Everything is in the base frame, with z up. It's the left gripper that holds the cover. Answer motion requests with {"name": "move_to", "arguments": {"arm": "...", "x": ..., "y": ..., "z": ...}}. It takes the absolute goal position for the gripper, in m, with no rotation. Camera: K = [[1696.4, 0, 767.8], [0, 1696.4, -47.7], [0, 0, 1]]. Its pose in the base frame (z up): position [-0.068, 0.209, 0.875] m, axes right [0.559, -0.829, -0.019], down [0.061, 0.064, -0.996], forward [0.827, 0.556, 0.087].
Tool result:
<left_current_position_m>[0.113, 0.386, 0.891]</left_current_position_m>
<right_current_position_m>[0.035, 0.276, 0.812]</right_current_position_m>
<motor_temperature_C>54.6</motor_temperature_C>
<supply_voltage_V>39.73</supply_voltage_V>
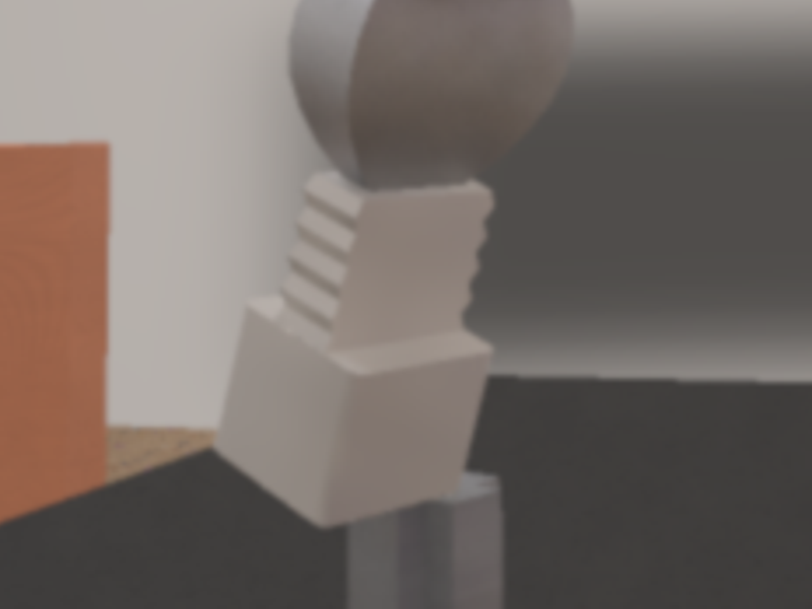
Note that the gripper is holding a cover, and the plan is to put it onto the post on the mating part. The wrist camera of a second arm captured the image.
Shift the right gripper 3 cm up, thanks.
{"name": "move_to", "arguments": {"arm": "right", "x": 0.035, "y": 0.276, "z": 0.842}}
